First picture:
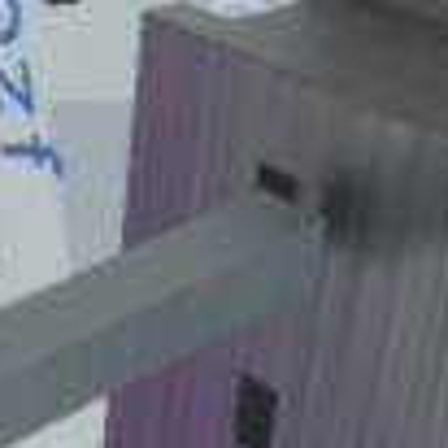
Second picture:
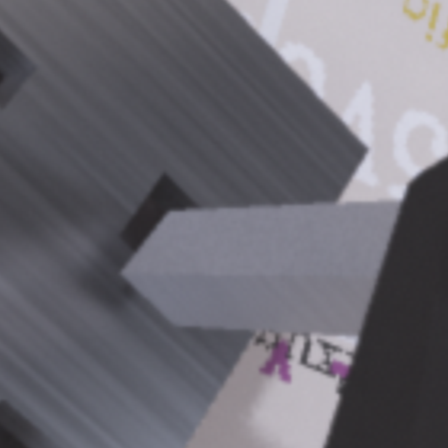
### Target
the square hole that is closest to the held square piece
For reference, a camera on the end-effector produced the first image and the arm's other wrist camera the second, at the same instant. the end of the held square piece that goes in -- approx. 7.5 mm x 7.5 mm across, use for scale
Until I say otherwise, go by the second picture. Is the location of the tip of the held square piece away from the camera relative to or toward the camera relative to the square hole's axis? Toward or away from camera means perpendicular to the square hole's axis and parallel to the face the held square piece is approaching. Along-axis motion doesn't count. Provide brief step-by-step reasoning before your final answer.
The second picture: tip at (171, 268), square hole at (169, 230)
The first picture: tip at (288, 237), square hole at (283, 210)
Let g be the gap along the axis, d the offset away from the second picture's camera, and s the offset downward in the second picture
s ≈ 3.6 mm
In the second picture it looks -0.2 mm out along the axis: 0.53 g + 0.85 d - 0.02 s = -0.2
In the first picture it looks 0.5 mm out along the axis: 0.72 g + 0.09 d - 0.69 s = 0.5
Solving: g = 4.5 mm, d = -3.0 mm
=> toward

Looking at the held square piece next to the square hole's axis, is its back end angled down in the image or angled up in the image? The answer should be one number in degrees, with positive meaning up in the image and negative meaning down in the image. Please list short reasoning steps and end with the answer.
Tip at (171, 268)
30 mm back along its center line: (348, 269)
If it were straight, that would be at (369, 245)
The difference has a component of 21.0 px down in the image
At about 12.62 px/mm, that's 21.0 / 12.62 = 1.7 mm
Its back end leans asin(1.7 / 30) = 3° that way, so its tip points up in the image
=> -3

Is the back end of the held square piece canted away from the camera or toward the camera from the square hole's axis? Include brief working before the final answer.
Tip at (171, 268)
30 mm back along its center line: (348, 269)
If it were straight, that would be at (369, 245)
The difference has a component of 23.2 px toward the camera
At about 9.77 px/mm, that's 23.2 / 9.77 = 2.4 mm
Its back end leans asin(2.4 / 30) = 5° that way, so its tip points away from the camera
=> toward

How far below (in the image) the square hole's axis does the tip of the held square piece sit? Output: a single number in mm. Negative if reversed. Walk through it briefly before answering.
Tip at (171, 268), square hole at (169, 230)
Gap along the axis ≈ 4.5 mm
Pushed straight in, it lands at (146, 270)
Its miss has a component of 37.1 px down in the image
Scale that way ≈ 10.42 px/mm
Offset = 37.1 / 10.42 = 3.6 mm
=> 3.6
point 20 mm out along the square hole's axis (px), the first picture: (136, 262)
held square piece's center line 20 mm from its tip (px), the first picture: (149, 305)
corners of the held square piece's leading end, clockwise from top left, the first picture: (261, 188), (326, 218), (314, 286), (252, 254)
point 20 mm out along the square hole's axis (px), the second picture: (289, 212)
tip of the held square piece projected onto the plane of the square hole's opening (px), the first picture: (320, 225)

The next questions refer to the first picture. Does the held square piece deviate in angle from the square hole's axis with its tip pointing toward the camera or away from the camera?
away

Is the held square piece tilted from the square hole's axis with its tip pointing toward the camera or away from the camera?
away
